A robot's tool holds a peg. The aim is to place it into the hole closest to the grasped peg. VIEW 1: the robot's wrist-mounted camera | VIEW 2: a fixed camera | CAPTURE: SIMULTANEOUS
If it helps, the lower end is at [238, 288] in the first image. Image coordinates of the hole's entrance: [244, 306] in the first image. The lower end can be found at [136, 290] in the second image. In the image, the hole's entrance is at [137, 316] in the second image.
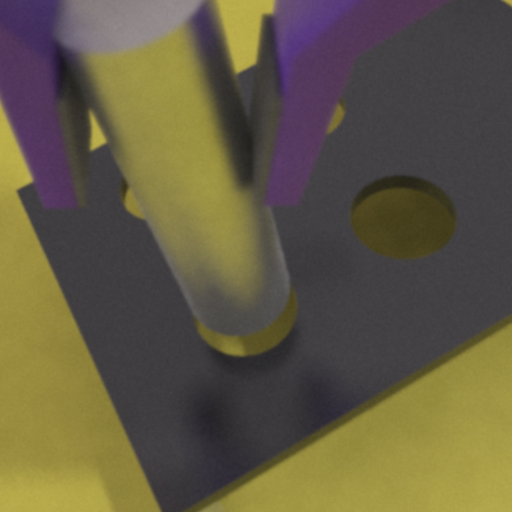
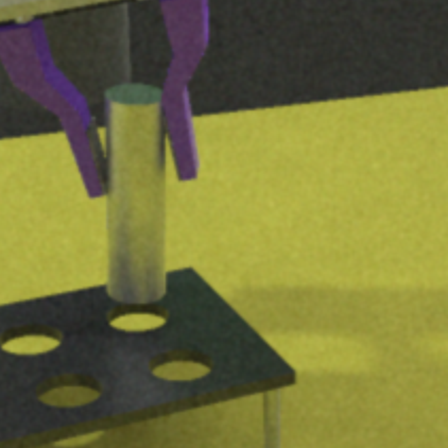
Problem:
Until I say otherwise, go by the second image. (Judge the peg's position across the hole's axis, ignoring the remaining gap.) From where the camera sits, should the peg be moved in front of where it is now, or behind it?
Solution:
in front

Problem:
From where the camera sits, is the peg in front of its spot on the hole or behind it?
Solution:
behind

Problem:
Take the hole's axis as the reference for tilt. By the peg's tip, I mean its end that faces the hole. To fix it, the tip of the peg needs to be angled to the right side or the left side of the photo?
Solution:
It needs to be angled to the right side.

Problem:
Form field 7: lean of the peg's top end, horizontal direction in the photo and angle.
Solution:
Right, 2°
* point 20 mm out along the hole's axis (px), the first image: [226, 248]
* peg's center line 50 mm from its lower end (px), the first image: [162, 87]
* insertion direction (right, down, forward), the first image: [0.23, 0.61, 0.76]
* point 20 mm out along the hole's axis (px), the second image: [135, 257]
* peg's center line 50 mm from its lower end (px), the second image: [135, 139]
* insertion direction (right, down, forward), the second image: [-0.04, 0.87, 0.49]
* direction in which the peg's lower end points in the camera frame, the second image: [-0.08, 0.87, 0.48]
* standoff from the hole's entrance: 0.0083 m
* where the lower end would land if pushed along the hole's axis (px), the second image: [137, 314]
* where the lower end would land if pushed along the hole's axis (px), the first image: [244, 310]

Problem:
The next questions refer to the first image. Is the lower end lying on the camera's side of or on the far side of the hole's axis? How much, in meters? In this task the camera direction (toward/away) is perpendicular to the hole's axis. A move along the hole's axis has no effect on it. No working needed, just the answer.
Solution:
camera's side, 0.0009 m

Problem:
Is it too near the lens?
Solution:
Yes
